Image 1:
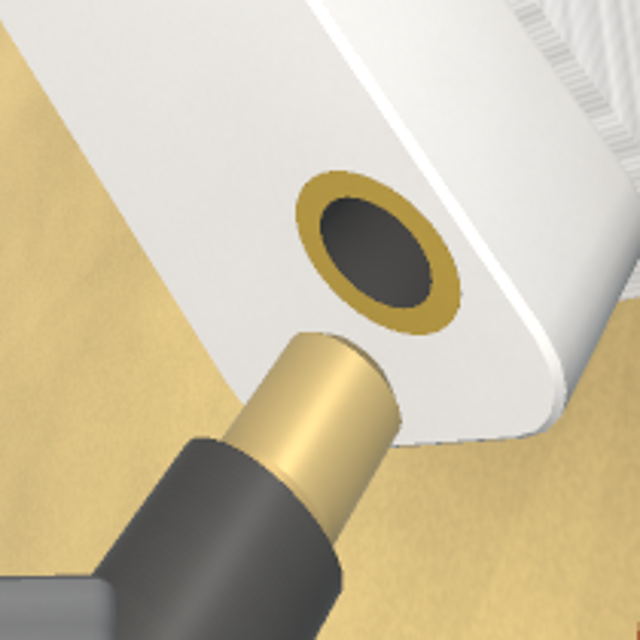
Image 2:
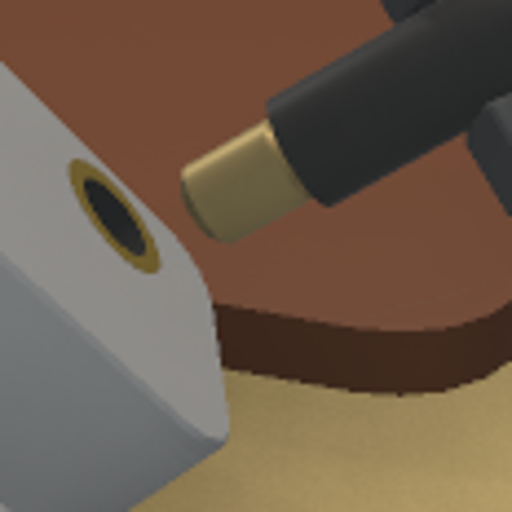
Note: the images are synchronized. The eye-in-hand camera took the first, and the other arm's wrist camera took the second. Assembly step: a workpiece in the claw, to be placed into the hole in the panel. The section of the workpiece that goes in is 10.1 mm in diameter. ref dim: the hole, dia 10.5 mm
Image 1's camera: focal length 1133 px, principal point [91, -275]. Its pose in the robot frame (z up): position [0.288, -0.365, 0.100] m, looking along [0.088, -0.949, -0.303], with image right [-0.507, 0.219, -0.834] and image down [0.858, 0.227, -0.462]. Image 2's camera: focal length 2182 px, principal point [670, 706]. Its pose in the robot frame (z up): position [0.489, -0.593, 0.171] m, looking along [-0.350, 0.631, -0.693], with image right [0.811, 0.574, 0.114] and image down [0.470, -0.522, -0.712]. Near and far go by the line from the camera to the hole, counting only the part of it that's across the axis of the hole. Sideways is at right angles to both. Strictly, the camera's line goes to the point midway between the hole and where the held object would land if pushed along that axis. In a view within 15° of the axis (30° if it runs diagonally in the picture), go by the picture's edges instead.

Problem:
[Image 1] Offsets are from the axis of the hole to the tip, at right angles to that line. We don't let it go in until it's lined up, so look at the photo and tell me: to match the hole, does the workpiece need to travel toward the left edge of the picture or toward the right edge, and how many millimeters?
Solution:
Toward the left edge, 4 mm
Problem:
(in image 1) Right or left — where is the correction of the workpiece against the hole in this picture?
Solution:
Left
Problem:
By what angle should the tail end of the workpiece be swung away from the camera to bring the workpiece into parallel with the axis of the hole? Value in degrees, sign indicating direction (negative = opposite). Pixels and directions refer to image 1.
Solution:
-5
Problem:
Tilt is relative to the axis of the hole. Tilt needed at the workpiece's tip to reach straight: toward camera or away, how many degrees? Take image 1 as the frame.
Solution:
Away, 5°
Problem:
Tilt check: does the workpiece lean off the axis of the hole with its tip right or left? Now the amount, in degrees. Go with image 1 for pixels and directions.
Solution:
Left, 2°
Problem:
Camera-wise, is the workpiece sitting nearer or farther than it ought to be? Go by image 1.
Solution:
farther
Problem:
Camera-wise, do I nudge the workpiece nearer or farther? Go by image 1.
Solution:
nearer
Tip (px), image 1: [352, 370]
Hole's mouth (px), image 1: [374, 252]
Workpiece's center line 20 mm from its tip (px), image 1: [211, 592]
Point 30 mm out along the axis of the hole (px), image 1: [162, 529]
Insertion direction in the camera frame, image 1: [0.65, -0.30, 0.70]
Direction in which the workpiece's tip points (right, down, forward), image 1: [0.64, -0.38, 0.67]
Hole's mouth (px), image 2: [115, 217]
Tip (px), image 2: [198, 211]
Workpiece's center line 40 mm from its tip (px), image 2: [496, 41]
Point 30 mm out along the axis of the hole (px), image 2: [321, 67]
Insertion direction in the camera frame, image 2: [-0.83, 0.50, 0.24]
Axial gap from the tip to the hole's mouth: 8 mm
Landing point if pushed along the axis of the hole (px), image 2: [143, 250]
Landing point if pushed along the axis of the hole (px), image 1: [398, 305]
